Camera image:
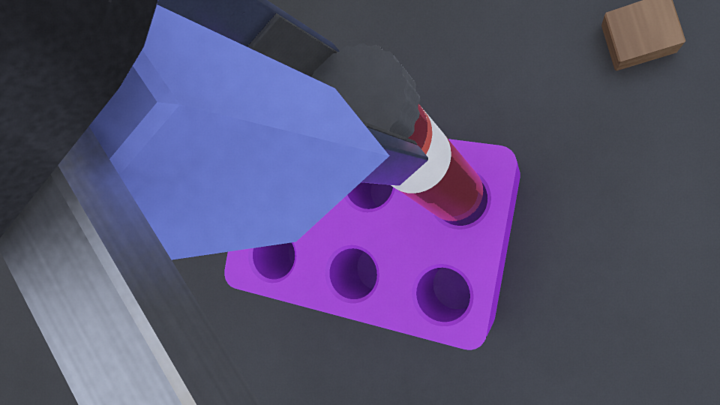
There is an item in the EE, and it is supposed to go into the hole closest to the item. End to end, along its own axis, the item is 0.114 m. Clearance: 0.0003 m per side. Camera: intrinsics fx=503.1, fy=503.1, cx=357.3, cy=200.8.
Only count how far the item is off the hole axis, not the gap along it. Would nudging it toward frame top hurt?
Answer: Yes
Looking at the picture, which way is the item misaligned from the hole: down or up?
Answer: Up
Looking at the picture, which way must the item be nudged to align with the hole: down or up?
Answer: Down
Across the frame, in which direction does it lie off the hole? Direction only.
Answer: right
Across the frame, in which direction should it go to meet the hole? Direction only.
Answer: left
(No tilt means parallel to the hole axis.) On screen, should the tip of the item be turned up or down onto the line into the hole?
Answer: up
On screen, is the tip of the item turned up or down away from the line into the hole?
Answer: down
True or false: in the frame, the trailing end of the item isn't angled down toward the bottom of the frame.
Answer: True
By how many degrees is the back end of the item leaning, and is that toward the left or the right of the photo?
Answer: 7°, toward the left.
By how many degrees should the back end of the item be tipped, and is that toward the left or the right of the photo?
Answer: 7°, toward the right.
